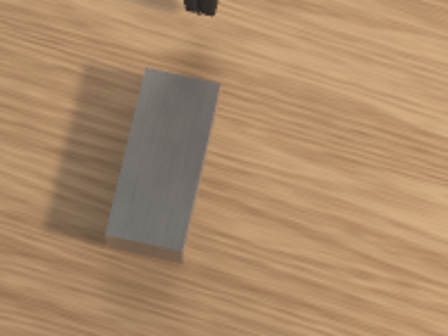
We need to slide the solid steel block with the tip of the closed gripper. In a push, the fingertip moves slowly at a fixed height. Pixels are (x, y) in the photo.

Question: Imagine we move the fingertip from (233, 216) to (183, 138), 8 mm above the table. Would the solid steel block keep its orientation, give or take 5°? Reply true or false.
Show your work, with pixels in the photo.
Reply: In the photo, it goes mostly up.
The center of mass is at (163, 166).
The push's line passes right of the center of mass.
Pushing up, right of the center of mass, turns it counterclockwise.
Answer: false
